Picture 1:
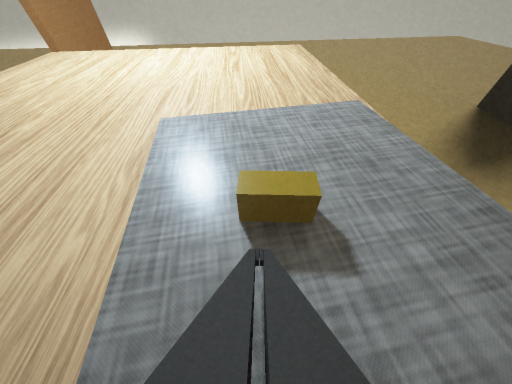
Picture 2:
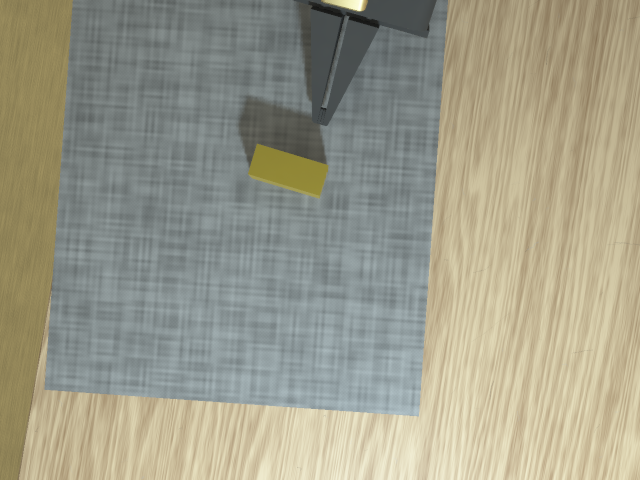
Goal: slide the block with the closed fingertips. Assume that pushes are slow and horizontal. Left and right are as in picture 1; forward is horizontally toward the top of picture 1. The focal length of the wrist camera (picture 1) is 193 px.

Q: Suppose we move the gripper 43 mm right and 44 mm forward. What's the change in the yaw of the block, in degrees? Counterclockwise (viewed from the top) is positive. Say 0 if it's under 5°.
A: 18

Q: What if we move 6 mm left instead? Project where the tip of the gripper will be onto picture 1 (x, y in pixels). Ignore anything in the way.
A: (250, 251)

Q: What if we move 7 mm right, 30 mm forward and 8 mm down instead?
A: (267, 220)
